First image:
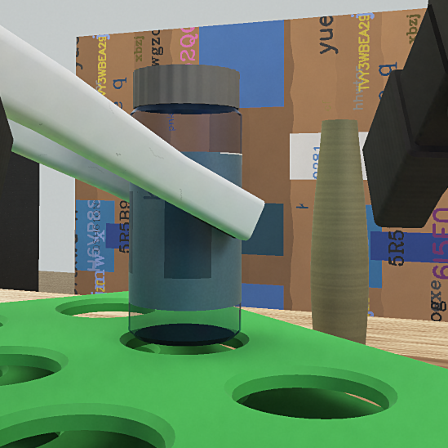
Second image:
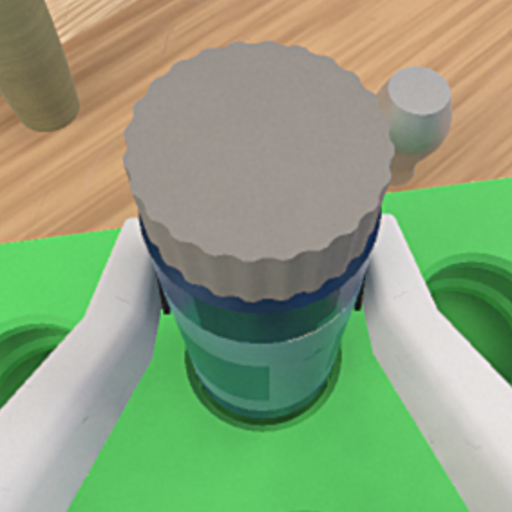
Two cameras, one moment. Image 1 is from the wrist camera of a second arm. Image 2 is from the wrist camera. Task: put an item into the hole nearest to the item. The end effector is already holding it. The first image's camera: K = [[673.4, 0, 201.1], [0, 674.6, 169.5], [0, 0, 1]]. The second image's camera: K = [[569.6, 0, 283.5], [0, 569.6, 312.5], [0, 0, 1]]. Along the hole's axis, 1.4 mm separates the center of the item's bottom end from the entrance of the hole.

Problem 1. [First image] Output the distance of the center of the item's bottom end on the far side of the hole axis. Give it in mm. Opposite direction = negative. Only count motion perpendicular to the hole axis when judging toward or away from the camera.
0.0
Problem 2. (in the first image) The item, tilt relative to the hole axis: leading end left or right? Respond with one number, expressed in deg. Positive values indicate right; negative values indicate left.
-0.2
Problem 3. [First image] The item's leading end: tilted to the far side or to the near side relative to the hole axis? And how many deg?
near side, 0.1 deg
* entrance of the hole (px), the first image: (184, 338)
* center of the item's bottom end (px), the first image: (184, 334)
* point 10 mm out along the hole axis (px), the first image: (184, 307)
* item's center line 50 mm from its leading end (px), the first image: (185, 183)
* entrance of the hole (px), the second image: (263, 353)
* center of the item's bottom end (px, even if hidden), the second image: (263, 351)
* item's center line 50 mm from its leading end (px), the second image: (261, 267)
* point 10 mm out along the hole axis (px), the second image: (263, 341)
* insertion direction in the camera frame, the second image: [-0.03, 0.38, 0.93]
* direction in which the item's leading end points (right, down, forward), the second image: [-0.03, 0.38, 0.92]
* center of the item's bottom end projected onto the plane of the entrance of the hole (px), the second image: (263, 353)
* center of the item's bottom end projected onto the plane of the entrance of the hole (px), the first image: (184, 338)
